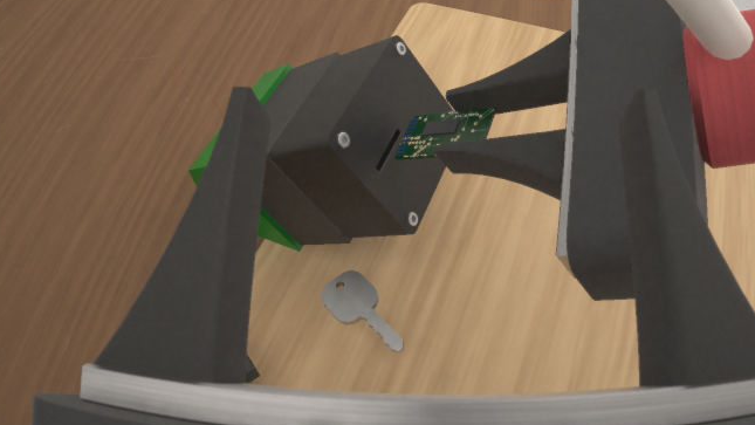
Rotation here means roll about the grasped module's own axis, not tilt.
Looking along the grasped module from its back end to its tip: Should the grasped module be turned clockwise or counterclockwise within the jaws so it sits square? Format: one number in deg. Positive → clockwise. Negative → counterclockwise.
-6
